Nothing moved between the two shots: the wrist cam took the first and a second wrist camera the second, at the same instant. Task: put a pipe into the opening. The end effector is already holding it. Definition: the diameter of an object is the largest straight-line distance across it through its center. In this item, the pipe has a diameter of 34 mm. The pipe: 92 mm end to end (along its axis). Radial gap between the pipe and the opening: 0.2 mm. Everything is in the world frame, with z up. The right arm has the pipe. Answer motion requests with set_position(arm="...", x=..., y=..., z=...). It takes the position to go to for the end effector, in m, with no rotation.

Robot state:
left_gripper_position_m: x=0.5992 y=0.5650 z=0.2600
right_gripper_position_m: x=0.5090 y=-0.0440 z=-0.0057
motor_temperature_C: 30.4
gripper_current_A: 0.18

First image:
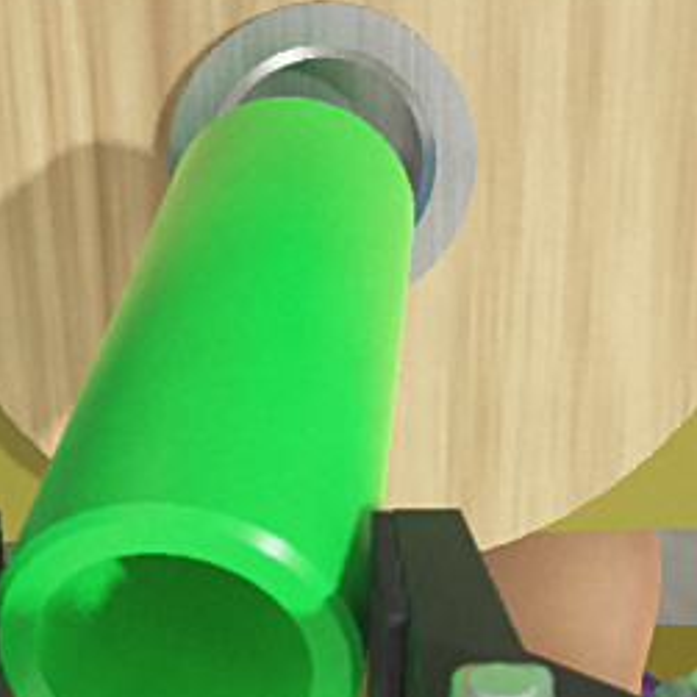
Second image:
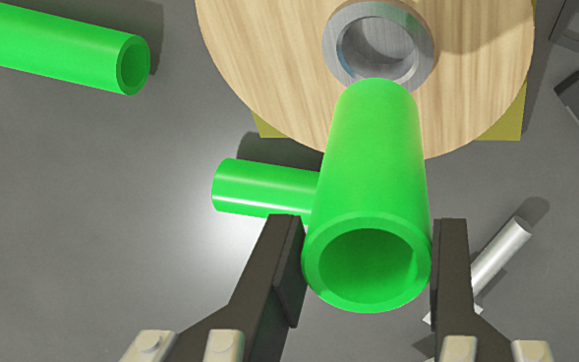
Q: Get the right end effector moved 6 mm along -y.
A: set_position(arm="right", x=0.5090, y=-0.0500, z=-0.0057)
